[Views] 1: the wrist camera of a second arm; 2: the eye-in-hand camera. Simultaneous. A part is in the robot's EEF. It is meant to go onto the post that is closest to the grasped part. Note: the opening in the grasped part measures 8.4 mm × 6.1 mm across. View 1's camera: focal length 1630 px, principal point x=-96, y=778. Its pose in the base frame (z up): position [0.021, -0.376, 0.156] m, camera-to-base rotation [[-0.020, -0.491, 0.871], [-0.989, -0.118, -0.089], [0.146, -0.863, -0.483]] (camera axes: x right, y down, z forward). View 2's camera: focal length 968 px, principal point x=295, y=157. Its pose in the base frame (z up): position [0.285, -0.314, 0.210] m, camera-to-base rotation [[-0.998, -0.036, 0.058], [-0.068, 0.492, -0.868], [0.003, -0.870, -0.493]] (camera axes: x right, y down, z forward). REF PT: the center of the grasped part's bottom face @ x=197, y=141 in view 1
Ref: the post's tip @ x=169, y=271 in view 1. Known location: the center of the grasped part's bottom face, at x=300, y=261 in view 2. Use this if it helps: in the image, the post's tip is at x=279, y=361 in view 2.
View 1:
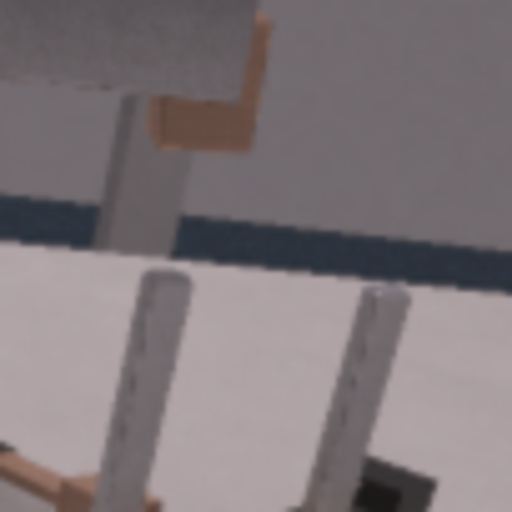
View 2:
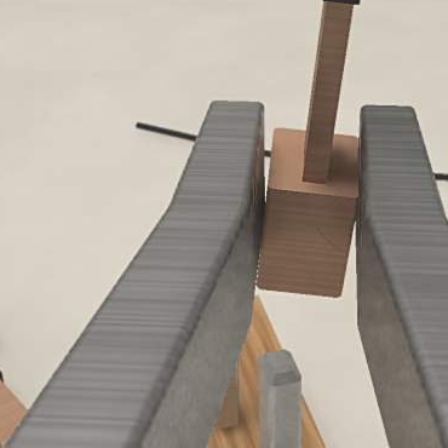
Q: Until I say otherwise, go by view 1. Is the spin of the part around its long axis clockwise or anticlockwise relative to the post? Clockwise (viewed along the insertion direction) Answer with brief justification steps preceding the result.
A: Across its leading end, its midline runs from x=150, y=139 to x=243, y=143
Matched to the post, that would run from x=155, y=143 to x=238, y=139
So it's rolled about 19° clockwise
=> clockwise

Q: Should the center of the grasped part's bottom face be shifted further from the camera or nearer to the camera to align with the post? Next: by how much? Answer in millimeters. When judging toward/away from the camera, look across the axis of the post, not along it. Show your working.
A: View 1: leading end at x=197, y=141, post at x=169, y=271
View 2: leading end at x=300, y=261, post at x=279, y=361
Let g be the gap along the axis, d the offset away from view 1's camera, and s the offset to the right in view 1
s ≈ -0.2 mm
In view 1 it looks 19.8 mm out along the axis: 0.98 g + 0.18 d = 19.8
In view 2 it looks 3.3 mm across the axis (right is positive): -0.96 d + 0.29 s = 3.3
Solving: g = 20.8 mm, d = -3.5 mm
=> 3.5 mm further

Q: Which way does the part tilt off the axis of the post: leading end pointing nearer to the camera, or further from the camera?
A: further

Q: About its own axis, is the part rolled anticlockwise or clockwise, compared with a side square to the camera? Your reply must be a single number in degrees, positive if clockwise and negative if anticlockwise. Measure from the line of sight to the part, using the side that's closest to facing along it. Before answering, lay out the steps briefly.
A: Across its leading end, its midline runs from x=150, y=139 to x=243, y=143
Square to the camera, that would run from x=150, y=136 to x=244, y=146
So it's rolled about 13° anticlockwise
=> -13

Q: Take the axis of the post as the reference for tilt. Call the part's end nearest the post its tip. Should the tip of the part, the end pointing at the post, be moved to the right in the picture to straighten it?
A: No

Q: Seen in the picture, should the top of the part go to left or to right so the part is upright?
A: right
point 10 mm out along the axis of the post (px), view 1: x=183, y=208
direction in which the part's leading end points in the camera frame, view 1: [-0.05, 0.81, 0.58]
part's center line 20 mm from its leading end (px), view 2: x=316, y=153
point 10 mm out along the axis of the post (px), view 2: x=279, y=312
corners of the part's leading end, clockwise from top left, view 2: x=262, y=225, x=342, y=234, x=341, y=299, x=255, y=290
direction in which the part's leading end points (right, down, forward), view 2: [-0.11, 0.81, 0.58]
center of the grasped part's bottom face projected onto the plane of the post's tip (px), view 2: x=299, y=366
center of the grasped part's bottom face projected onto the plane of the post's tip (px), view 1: x=167, y=275
